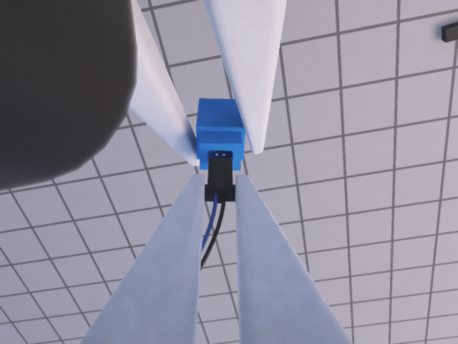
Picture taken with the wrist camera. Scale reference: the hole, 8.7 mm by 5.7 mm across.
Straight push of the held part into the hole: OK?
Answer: Yes. It's lined up and straight, so slide it straight in.
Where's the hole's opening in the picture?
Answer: (220, 157)
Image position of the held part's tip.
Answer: (220, 162)
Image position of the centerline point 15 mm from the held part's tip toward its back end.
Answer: (220, 191)
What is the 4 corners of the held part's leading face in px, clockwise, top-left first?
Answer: (208, 156), (232, 156), (231, 168), (208, 168)
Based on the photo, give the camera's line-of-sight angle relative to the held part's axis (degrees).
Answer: 37°
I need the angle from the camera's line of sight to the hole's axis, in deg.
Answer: 37°
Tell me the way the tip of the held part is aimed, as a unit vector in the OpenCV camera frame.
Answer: [-0.01, -0.62, 0.79]
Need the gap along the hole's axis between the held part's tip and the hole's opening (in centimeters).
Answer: 0.29 cm
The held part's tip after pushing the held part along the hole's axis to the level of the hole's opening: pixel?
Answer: (220, 157)
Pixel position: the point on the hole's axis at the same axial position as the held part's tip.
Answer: (220, 162)
